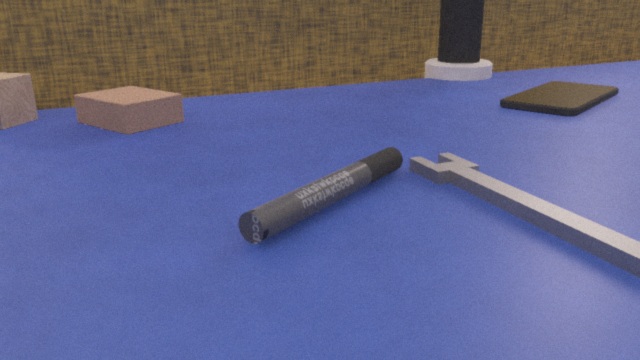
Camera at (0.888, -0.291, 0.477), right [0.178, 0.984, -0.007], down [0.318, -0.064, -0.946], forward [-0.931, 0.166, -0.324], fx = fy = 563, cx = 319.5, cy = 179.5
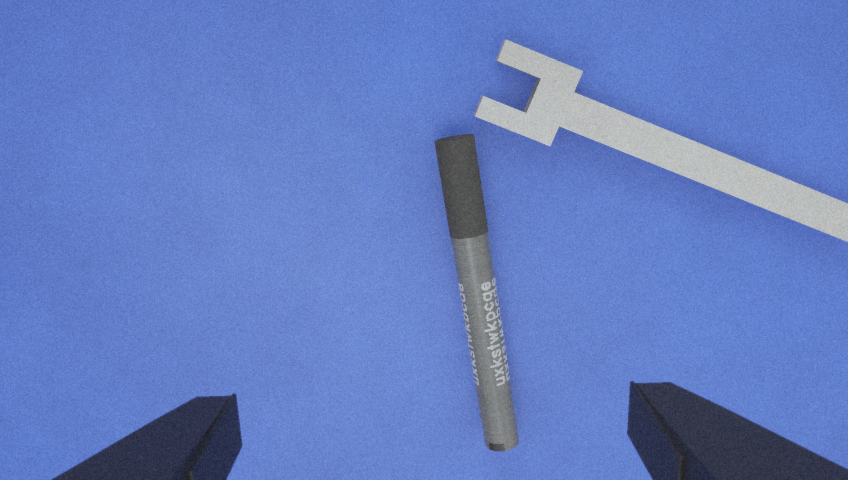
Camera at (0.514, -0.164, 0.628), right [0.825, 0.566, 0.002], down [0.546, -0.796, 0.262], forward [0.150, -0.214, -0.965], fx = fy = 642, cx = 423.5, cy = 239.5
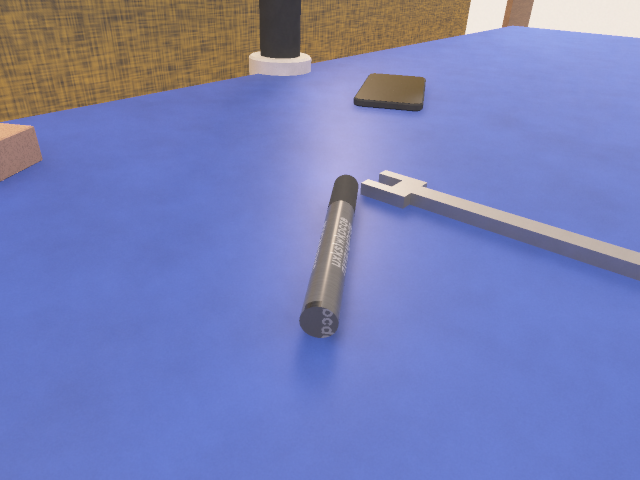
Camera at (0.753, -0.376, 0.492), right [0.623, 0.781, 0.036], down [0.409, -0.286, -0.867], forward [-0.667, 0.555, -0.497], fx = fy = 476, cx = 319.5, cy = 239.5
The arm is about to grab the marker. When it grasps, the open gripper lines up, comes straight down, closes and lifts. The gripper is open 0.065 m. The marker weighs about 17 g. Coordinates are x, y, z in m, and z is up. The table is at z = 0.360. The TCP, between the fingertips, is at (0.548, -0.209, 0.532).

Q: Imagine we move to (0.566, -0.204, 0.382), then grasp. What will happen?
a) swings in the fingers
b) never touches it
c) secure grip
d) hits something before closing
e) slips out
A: b
